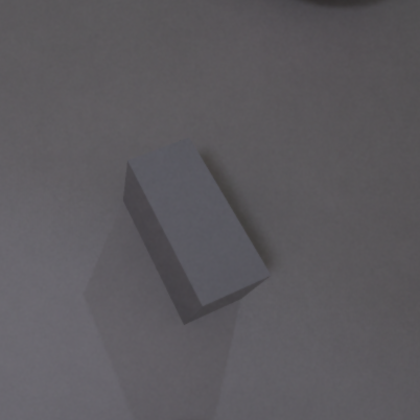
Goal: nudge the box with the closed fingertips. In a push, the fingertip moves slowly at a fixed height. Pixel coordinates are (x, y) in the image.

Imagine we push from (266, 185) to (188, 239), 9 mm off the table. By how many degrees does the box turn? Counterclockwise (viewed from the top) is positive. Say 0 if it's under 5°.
0
